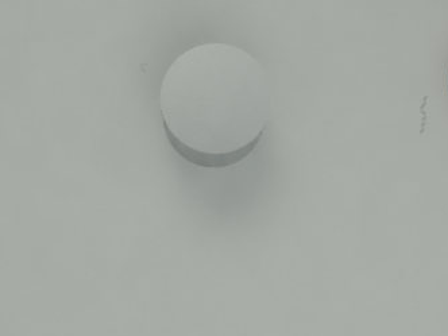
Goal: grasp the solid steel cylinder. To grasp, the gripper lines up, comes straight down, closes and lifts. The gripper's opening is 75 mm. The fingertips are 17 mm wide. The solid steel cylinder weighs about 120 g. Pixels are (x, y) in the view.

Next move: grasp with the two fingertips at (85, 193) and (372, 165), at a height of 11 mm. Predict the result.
A finger catches its edge, and pushes it aside.
